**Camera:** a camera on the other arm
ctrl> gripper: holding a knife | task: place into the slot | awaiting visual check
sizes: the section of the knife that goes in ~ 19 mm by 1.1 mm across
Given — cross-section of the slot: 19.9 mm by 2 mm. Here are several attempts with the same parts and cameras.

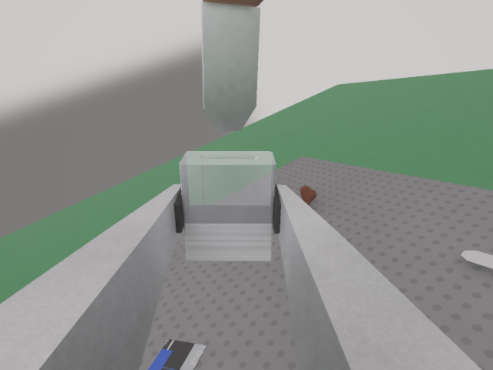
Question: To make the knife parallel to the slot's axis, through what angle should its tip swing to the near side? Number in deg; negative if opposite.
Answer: 0
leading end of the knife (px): [230, 131]
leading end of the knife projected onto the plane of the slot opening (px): [230, 161]

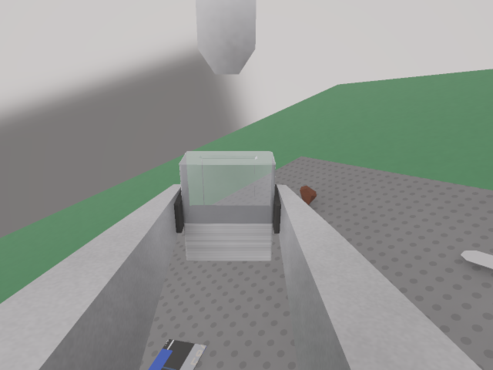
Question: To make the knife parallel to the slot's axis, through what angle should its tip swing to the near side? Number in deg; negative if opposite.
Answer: 0
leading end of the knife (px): [227, 74]
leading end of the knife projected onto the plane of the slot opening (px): [228, 156]

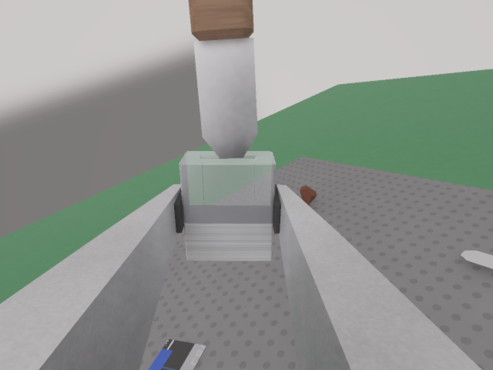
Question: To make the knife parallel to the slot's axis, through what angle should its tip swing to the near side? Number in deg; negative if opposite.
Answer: -6
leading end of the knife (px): [231, 158]
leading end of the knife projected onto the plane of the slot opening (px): [231, 163]

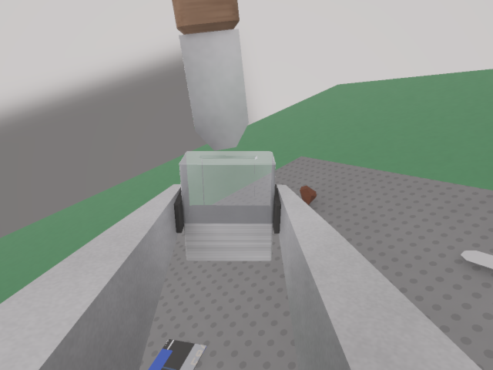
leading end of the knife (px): [225, 148]
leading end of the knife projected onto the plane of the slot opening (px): [225, 159]
